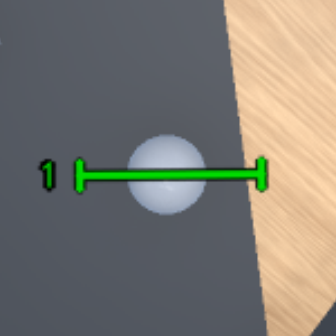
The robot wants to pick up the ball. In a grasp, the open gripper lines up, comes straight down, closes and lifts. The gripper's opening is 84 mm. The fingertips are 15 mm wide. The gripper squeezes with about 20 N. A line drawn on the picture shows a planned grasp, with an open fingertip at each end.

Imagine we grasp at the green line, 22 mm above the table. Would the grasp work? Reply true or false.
true
